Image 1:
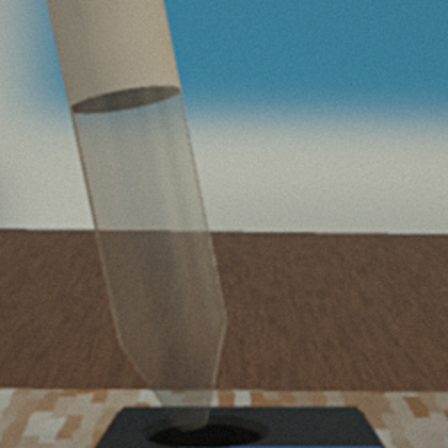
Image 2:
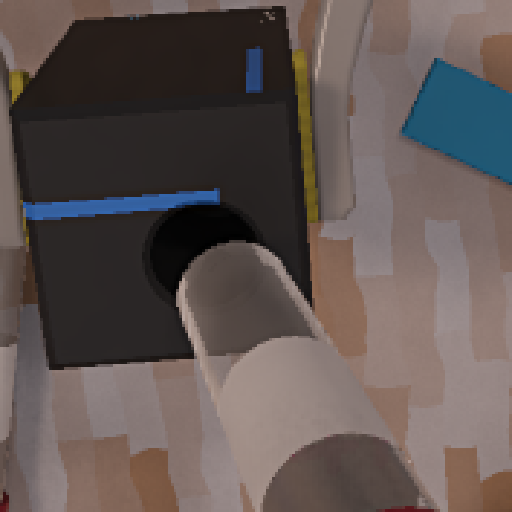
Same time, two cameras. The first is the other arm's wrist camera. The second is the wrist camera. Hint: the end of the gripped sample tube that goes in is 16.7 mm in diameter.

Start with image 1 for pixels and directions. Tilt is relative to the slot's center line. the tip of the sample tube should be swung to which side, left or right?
left
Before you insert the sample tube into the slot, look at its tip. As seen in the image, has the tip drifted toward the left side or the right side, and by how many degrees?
The right side, 11 degrees
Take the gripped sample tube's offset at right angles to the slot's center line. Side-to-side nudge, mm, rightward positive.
1.9 mm
